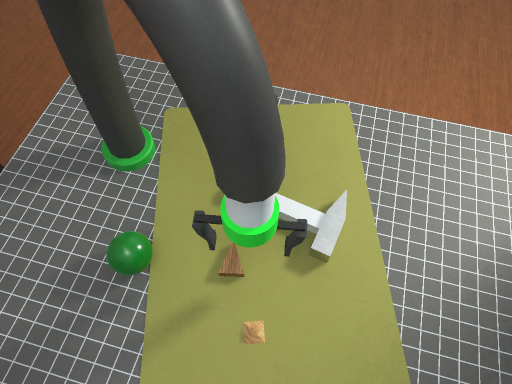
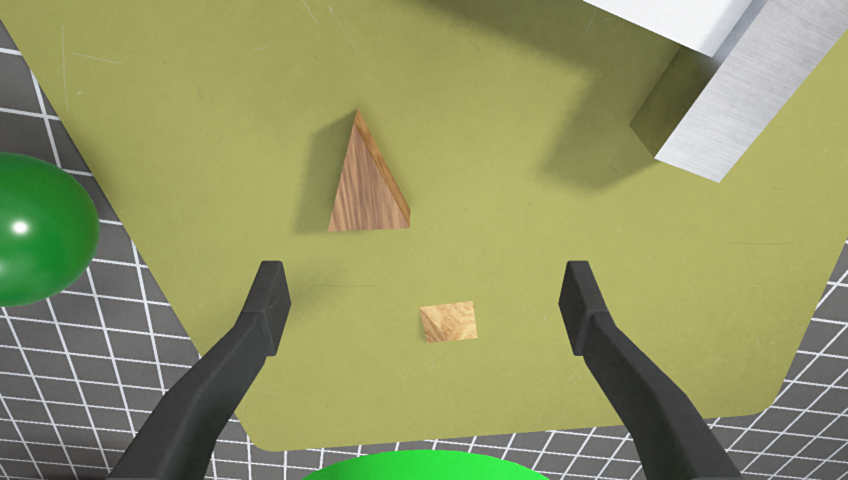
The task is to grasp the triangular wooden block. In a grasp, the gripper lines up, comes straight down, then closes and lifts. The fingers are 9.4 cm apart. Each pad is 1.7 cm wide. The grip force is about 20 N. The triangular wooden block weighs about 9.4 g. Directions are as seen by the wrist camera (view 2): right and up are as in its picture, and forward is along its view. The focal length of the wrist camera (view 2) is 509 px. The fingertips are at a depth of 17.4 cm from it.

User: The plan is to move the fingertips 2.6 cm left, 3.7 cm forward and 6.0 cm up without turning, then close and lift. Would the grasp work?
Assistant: Yes

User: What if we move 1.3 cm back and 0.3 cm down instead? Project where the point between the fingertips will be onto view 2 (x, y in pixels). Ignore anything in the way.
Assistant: (424, 295)
